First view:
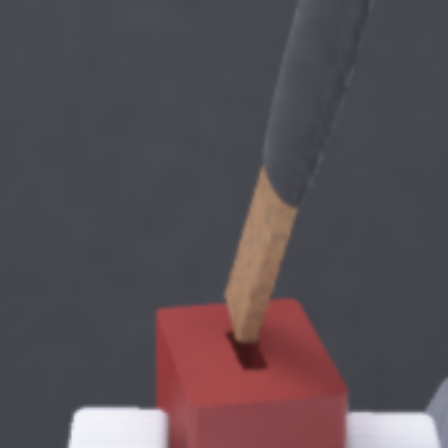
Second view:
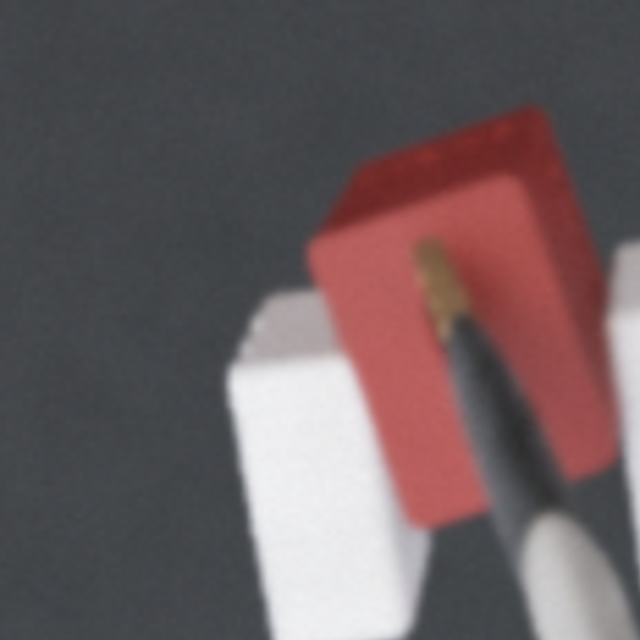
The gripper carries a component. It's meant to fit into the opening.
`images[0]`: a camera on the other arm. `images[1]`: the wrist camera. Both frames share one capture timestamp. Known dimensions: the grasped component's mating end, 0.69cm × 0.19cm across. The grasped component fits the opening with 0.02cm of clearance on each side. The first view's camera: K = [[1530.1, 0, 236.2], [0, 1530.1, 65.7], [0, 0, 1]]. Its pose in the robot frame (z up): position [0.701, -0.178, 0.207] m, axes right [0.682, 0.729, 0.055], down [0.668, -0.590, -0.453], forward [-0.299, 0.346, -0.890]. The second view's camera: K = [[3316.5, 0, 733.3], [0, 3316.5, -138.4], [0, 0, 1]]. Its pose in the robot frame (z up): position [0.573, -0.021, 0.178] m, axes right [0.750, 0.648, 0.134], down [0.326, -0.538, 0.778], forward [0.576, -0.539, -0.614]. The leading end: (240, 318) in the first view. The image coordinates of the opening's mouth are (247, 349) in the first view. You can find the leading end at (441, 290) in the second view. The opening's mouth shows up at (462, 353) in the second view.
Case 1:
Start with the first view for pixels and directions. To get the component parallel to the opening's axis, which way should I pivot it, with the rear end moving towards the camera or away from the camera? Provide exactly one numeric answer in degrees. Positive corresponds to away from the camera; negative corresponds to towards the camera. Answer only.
10
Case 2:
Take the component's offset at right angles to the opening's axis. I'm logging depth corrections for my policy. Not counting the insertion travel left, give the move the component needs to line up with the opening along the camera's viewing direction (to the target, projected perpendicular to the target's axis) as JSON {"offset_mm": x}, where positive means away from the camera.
{"offset_mm": -4}
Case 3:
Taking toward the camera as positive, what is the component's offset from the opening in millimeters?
-4 mm
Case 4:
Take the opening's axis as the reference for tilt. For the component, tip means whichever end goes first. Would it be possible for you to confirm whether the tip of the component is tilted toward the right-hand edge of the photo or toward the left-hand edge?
It is tilted toward the left-hand edge.
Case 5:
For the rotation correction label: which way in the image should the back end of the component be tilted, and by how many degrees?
Left, 13°
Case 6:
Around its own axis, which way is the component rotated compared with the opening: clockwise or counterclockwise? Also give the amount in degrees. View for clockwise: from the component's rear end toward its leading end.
1 degree clockwise
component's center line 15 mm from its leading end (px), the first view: (284, 172)
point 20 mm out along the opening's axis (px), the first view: (251, 122)
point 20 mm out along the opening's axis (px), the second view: (428, 451)
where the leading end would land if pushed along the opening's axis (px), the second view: (442, 287)
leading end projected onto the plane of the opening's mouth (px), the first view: (240, 327)
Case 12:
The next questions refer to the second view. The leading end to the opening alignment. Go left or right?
right
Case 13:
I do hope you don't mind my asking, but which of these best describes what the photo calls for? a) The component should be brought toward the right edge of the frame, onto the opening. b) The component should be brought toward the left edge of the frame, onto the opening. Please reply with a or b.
a
